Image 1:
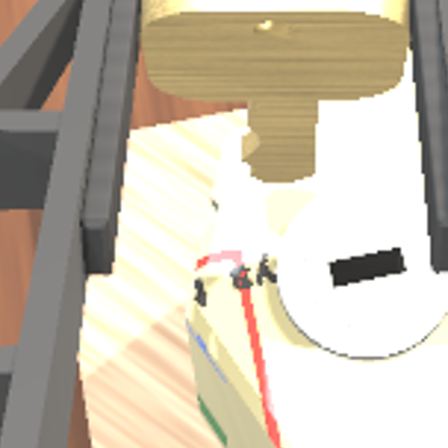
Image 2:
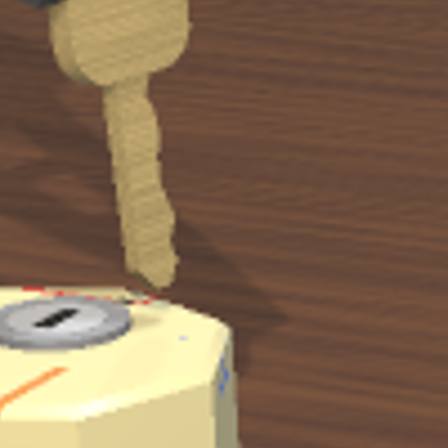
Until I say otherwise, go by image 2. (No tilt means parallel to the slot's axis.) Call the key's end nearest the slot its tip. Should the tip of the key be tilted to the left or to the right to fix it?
The tip should be tilted to the left.

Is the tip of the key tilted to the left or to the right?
The tip is tilted to the right.

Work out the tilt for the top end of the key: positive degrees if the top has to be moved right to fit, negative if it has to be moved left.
+3.9°

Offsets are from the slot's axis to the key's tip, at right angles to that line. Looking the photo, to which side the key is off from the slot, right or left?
Right

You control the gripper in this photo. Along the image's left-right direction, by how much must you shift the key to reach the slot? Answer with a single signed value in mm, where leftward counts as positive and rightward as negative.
+14 mm

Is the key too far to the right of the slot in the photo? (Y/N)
Y

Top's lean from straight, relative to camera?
4.2° away from the camera.

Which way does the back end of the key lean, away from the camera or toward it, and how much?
Away from the camera, 4.2 degrees.
